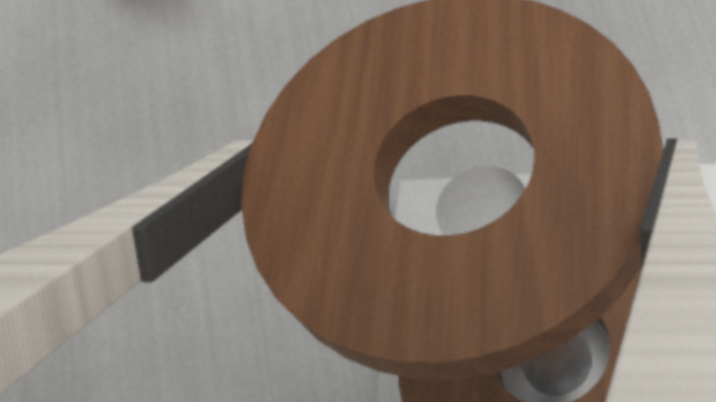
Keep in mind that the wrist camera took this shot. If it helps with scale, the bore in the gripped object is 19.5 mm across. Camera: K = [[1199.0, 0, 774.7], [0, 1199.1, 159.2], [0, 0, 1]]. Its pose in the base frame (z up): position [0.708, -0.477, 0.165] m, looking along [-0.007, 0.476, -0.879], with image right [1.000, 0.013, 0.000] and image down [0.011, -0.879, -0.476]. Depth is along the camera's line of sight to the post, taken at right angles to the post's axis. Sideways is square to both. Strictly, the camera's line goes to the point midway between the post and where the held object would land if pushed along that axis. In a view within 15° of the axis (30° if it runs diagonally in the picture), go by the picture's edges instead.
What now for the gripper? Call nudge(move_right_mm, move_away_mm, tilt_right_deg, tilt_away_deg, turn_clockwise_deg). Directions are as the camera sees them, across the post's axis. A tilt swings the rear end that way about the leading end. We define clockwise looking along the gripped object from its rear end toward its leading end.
nudge(0.7, -2.7, 0, 0, 0)
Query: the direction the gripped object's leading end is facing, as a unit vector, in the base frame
[0.00, 0.00, -1.00]
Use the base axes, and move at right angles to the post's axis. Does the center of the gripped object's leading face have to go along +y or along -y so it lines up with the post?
-y
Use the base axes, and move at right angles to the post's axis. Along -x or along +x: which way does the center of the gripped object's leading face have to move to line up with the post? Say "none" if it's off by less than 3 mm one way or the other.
none
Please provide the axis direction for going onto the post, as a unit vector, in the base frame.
[0.00, 0.00, -1.00]
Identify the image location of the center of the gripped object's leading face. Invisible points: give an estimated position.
(466, 187)
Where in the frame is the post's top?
(482, 206)
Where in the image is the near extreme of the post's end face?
(500, 242)
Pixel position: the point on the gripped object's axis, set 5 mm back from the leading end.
(457, 168)
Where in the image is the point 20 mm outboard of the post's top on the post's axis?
(444, 128)
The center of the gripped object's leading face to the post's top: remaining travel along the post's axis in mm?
1.4 mm
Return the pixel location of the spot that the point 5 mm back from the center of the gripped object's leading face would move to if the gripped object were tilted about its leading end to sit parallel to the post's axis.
(457, 168)
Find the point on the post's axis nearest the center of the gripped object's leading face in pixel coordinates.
(479, 201)
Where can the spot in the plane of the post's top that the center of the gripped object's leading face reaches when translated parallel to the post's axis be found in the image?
(468, 192)
